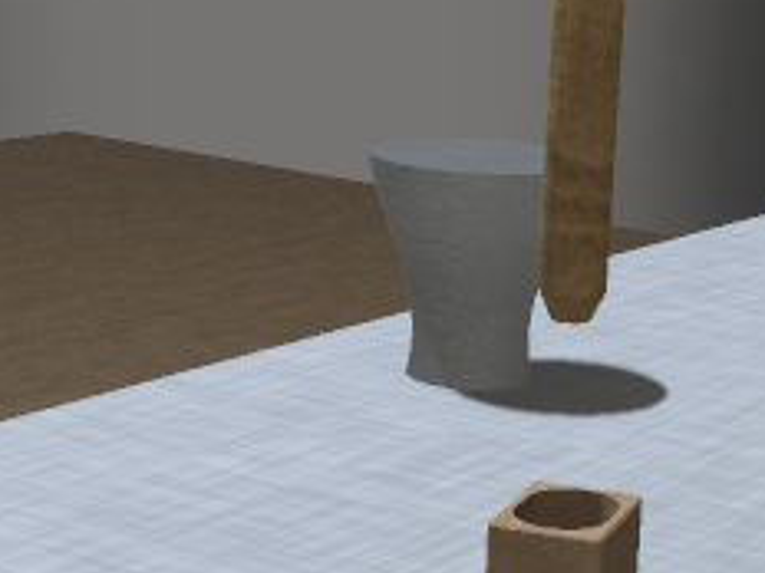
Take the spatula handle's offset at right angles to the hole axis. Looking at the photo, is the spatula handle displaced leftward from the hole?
Yes
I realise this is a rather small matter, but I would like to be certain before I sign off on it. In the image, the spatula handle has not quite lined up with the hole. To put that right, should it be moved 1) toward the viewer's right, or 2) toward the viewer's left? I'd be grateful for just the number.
1
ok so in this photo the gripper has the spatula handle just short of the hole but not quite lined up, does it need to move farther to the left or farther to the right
farther to the right
